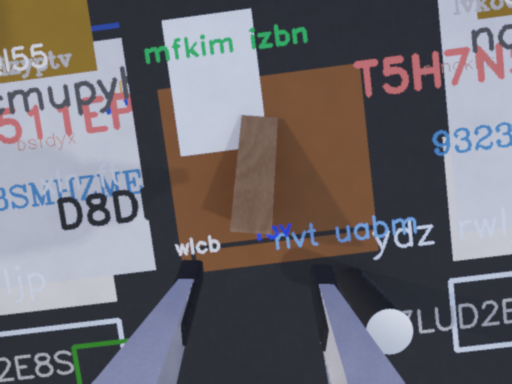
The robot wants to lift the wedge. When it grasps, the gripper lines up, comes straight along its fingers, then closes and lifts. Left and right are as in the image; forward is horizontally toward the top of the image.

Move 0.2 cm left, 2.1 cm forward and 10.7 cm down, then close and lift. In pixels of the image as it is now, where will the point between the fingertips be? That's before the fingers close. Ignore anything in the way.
(255, 194)

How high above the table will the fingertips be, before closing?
2.4 cm

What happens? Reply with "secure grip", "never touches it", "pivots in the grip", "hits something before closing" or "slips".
secure grip
